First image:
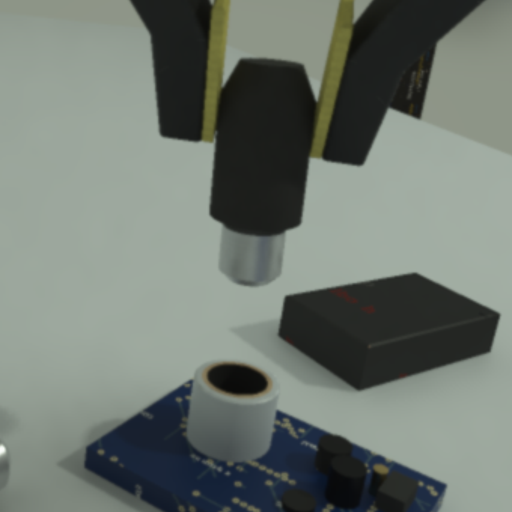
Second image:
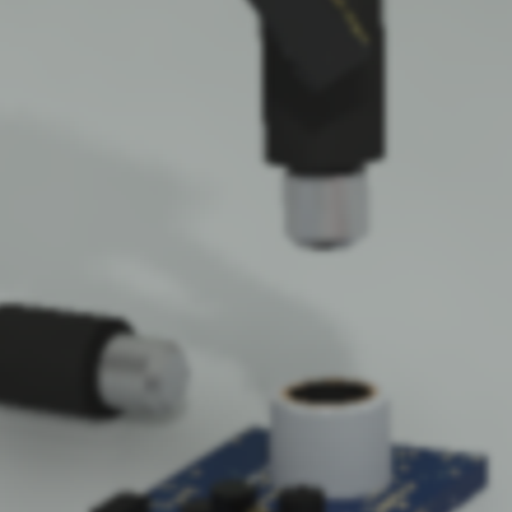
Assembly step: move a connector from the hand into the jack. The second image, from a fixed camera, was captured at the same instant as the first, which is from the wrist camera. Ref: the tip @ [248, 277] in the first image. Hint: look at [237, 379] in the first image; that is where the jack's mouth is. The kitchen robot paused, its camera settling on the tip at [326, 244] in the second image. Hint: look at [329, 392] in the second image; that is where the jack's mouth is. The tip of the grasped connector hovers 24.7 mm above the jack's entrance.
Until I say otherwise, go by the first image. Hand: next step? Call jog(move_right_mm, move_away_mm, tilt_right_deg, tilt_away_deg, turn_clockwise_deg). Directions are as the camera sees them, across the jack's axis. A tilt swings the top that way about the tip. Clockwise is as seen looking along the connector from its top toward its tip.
jog(1.0, 0.0, 3, 0, 0)
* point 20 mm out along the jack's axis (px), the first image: [250, 298]
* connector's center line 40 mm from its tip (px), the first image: [268, 92]
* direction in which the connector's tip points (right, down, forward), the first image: [-0.09, 0.95, 0.31]
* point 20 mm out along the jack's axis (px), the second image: [327, 274]
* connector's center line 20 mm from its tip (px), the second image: [324, 120]
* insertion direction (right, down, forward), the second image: [0.08, 0.94, 0.32]
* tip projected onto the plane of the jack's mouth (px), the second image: [329, 390]
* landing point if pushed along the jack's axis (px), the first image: [233, 378]
